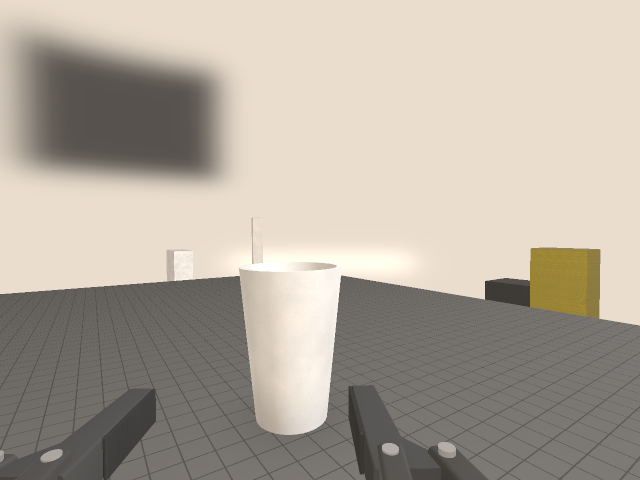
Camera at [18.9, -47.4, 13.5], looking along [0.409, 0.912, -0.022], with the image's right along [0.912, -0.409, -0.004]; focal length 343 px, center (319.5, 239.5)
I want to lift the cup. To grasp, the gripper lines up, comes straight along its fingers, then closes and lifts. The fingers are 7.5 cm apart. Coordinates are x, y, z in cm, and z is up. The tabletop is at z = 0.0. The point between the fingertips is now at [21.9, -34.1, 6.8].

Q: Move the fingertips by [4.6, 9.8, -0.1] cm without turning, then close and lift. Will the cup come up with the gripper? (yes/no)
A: yes
